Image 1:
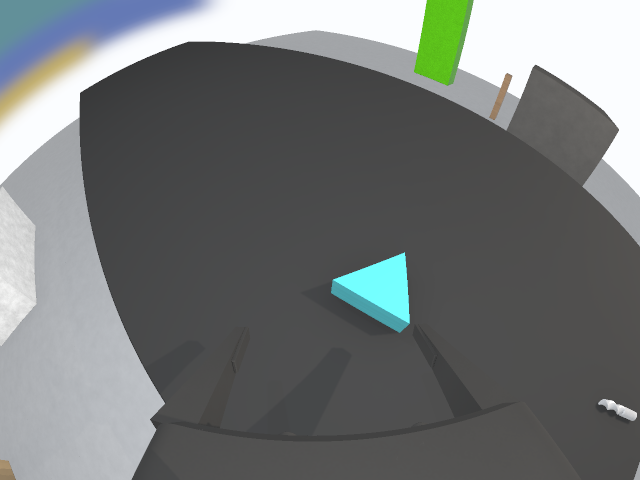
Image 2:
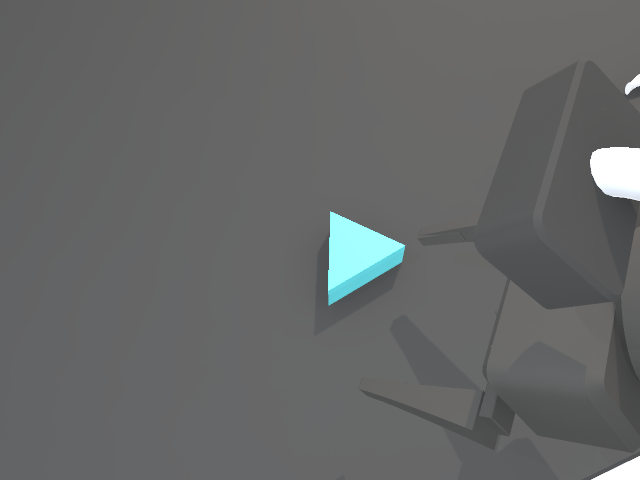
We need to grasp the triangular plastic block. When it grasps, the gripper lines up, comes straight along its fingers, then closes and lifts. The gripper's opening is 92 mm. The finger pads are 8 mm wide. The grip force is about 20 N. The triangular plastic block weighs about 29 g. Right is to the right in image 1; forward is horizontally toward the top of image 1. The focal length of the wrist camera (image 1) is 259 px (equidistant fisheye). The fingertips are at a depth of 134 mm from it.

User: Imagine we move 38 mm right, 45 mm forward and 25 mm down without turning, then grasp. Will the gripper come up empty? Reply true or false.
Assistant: false

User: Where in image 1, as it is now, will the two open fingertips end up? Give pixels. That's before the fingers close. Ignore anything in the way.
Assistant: (317, 282) and (438, 279)

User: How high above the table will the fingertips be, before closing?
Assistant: 15 mm

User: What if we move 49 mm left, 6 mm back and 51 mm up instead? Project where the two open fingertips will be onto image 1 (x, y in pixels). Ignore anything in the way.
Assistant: (119, 299) and (333, 313)

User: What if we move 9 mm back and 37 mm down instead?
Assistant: (261, 358) and (396, 356)

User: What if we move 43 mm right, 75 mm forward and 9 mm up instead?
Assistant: (326, 217) and (451, 219)

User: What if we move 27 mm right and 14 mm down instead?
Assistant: (300, 340) and (444, 332)
